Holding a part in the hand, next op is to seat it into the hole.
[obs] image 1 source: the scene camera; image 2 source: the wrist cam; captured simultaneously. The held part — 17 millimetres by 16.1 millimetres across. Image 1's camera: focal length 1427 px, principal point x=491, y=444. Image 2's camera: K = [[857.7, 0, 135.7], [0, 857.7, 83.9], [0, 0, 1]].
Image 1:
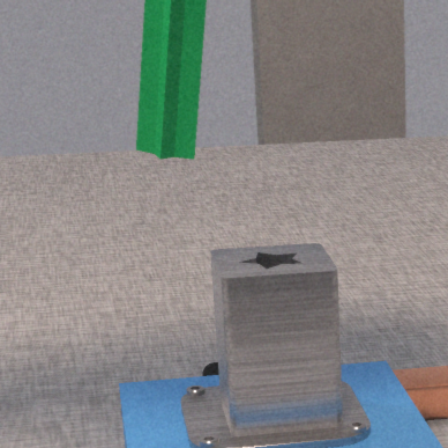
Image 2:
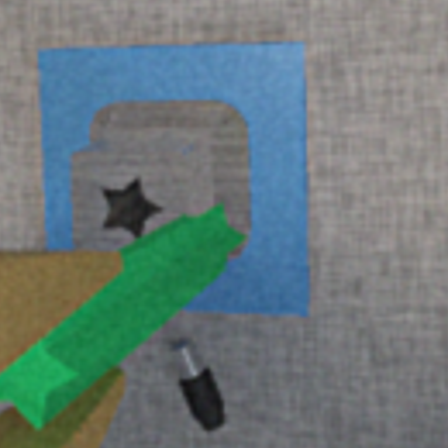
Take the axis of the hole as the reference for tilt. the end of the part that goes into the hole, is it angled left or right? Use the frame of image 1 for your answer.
left
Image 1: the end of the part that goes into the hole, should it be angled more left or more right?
right
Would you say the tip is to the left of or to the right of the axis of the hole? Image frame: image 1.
Left
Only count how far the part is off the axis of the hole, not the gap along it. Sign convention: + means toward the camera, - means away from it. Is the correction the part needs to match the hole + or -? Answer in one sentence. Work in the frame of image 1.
The correction is -.
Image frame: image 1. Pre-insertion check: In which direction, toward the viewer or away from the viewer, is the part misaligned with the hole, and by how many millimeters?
Toward the viewer, 4.3 mm
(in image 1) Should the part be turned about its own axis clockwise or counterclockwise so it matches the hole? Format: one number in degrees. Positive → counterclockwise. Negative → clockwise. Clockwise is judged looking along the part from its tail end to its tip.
-1.3
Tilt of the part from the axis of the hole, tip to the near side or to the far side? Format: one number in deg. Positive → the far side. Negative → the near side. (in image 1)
2.8
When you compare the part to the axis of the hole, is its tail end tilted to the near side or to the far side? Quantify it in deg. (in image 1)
Near side, 2.8°
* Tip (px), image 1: x=167, y=152
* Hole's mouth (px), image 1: x=272, y=259
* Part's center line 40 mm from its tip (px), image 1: x=176, y=11
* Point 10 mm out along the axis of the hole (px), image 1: x=271, y=227
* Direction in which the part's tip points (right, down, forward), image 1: [-0.16, 0.90, 0.40]
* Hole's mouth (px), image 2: x=129, y=209
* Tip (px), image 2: x=212, y=236
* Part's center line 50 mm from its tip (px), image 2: x=140, y=286
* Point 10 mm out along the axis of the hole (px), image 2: x=120, y=217
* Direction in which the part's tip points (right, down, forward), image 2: [0.36, -0.02, 0.93]
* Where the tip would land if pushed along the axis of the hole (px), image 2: x=229, y=205
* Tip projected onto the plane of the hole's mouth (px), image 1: x=176, y=267
